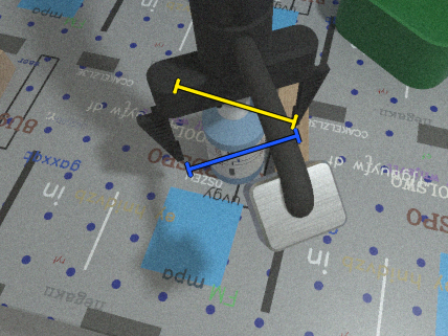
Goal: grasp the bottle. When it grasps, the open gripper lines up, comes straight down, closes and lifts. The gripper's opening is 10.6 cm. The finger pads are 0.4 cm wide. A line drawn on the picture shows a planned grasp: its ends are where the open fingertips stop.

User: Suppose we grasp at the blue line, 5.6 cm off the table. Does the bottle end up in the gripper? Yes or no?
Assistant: No
